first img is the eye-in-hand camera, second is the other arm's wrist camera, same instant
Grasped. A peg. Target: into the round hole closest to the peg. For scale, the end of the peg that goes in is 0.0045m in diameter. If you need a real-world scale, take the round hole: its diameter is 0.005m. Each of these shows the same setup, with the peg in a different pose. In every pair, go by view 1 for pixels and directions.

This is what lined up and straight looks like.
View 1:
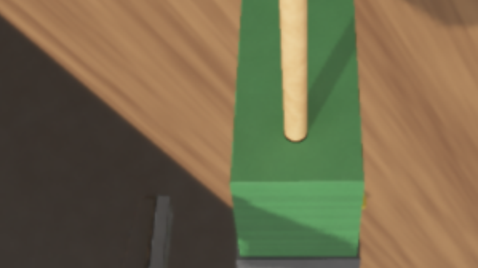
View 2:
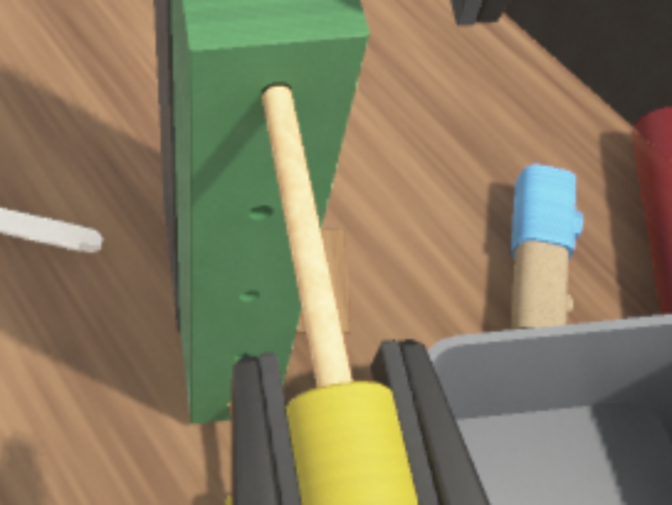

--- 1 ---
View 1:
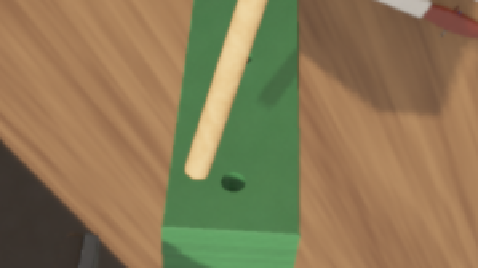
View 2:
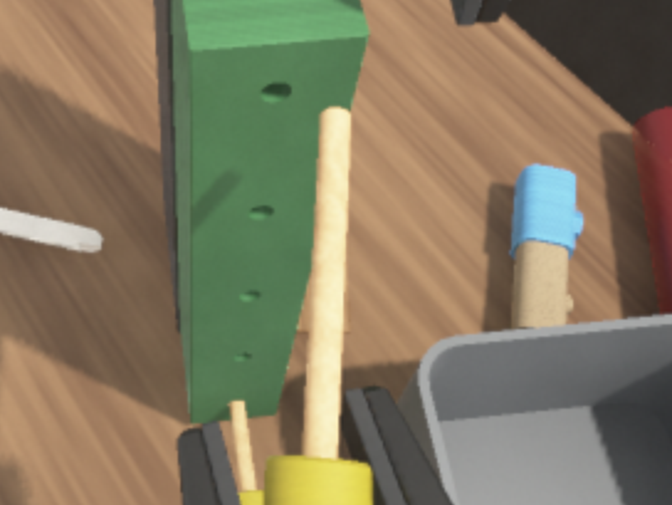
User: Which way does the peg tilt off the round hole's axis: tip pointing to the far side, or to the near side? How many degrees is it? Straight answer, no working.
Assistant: Near side, 11.6°
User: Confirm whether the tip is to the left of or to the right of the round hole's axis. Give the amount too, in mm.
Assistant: Left, 7.3 mm
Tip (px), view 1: x=196, y=172
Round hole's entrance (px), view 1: x=233, y=182
